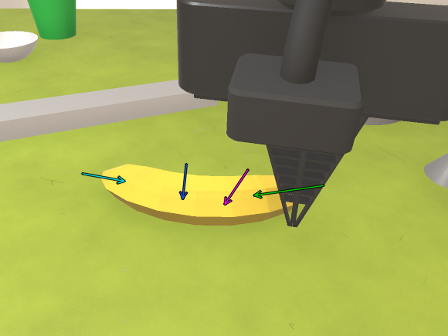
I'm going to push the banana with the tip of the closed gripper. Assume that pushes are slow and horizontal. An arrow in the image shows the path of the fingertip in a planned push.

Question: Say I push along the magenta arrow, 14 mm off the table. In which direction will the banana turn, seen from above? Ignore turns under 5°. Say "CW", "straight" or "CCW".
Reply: CW
